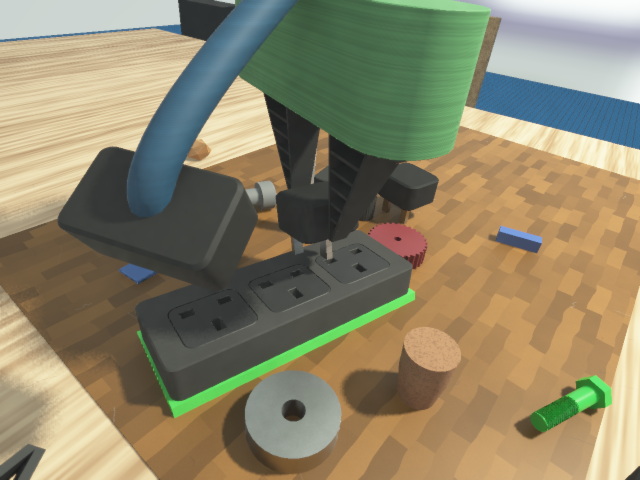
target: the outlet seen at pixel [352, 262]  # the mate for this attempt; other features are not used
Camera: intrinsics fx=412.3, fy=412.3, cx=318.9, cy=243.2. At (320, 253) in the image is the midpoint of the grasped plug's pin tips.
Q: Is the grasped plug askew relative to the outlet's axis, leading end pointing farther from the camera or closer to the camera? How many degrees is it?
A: 7 degrees closer
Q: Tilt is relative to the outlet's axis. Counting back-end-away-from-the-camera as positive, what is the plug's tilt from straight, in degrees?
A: 7 degrees
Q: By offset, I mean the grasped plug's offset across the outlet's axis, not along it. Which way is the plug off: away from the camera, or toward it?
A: toward
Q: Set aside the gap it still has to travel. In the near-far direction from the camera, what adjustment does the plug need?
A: Move it farther from the camera.
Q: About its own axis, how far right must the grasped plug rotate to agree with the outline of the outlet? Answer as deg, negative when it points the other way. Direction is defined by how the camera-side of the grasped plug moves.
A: 3
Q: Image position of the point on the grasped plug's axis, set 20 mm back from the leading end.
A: (318, 224)
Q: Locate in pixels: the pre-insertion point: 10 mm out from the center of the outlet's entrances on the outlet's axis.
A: (353, 249)
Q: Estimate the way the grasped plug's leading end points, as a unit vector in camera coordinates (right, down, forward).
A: [0.06, 0.91, 0.41]
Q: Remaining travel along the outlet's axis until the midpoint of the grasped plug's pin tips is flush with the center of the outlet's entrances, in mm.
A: 10.5 mm
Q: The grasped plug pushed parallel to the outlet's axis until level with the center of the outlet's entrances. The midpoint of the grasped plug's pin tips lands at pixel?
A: (319, 267)
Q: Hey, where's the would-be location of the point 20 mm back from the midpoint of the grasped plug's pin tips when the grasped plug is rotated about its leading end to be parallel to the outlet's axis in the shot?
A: (321, 226)
